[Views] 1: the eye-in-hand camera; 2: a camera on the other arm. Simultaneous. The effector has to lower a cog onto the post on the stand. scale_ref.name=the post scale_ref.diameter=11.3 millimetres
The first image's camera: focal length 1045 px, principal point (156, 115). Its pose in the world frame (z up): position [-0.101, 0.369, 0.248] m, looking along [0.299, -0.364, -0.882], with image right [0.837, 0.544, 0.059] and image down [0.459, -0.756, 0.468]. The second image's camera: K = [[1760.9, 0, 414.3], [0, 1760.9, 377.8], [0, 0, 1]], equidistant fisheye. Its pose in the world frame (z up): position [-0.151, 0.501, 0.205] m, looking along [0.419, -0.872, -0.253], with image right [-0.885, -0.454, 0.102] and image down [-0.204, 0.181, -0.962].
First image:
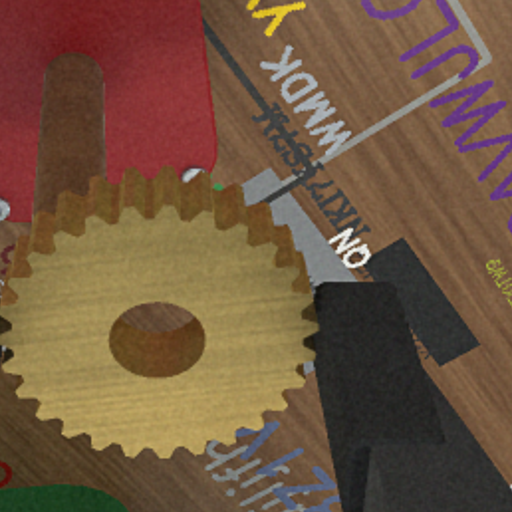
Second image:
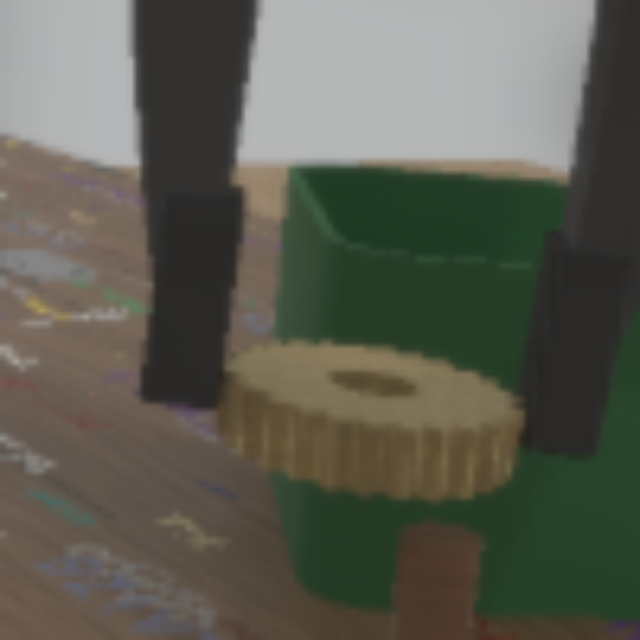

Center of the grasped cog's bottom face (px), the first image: (157, 296)
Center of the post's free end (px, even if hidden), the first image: (69, 245)
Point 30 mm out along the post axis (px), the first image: (65, 393)
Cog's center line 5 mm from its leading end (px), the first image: (157, 320)
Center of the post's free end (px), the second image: (441, 537)
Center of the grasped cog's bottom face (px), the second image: (363, 447)
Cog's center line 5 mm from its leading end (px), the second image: (369, 412)
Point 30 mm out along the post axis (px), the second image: (465, 324)
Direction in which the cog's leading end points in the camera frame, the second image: [-0.16, 0.96, 0.25]
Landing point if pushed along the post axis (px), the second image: (355, 531)
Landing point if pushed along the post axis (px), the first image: (152, 244)
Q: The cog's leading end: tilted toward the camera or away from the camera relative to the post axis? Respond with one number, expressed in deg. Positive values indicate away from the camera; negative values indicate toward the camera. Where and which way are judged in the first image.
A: 0
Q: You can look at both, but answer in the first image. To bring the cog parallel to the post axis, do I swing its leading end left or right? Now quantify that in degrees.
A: Left, 3°
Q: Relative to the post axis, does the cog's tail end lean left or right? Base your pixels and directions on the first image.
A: Left
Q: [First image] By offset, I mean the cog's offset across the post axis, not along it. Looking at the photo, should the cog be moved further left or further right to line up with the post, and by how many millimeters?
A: Further left, 12 mm
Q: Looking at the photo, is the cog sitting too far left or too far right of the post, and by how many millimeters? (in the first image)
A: Too far right, 12 mm
